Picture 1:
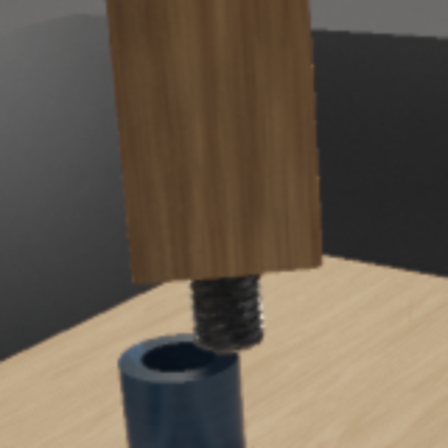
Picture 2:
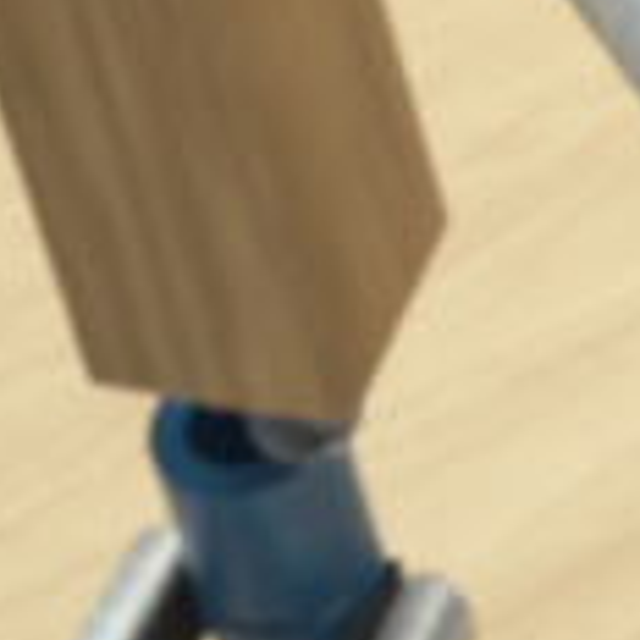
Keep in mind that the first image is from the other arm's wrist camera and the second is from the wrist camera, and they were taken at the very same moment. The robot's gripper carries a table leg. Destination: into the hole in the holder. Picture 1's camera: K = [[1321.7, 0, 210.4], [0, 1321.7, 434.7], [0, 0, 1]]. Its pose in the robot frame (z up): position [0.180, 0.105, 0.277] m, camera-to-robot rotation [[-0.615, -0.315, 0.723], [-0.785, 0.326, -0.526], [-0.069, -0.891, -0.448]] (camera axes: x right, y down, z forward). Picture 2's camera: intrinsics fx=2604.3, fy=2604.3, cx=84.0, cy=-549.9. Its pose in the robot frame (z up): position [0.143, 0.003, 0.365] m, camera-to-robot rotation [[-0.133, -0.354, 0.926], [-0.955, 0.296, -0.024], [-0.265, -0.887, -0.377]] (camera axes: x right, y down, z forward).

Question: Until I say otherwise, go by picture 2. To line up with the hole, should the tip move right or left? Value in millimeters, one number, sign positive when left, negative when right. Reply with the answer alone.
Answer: 5

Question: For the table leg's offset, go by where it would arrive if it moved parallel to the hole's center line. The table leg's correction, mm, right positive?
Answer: -5 mm

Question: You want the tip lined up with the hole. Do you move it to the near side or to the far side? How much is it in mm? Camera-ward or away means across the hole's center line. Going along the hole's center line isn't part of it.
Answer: 5 mm to the far side

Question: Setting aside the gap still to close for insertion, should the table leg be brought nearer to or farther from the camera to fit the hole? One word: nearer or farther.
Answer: farther

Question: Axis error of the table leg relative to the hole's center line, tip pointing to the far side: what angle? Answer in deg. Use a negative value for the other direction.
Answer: 0

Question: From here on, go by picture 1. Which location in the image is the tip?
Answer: [229, 340]

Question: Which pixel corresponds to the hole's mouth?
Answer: [178, 356]

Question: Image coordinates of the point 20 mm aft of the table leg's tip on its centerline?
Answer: [218, 198]

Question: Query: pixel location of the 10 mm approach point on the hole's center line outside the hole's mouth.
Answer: [172, 288]

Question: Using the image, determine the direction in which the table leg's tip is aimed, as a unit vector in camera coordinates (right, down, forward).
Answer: [0.07, 0.89, 0.45]

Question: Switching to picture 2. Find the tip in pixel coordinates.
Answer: [309, 419]

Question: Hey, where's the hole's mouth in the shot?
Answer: [241, 420]

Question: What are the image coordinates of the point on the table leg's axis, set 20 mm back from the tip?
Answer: [250, 233]

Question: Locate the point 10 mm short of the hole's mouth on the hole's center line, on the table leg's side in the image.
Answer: [211, 330]

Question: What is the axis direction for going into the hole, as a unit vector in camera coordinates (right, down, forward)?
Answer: [0.27, 0.89, 0.37]

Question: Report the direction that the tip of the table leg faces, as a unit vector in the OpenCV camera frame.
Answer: [0.27, 0.89, 0.37]

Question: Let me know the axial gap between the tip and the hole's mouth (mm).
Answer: 2

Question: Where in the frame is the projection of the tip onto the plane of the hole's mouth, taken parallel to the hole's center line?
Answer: [314, 436]

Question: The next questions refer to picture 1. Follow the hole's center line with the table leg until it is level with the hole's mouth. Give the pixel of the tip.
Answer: [230, 353]
